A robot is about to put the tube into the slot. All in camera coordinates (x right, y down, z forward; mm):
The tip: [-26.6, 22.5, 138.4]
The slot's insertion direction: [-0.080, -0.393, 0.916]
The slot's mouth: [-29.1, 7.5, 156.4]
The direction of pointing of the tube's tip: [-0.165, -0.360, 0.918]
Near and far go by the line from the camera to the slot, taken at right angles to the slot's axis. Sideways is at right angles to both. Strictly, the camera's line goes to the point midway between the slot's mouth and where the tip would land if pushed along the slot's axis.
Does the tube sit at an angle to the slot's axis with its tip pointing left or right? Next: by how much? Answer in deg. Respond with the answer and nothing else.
left, 4°
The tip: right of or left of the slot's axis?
right
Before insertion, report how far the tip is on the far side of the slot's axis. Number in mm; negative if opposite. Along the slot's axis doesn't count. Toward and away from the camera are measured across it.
6.4
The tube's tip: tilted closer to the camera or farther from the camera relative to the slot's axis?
farther
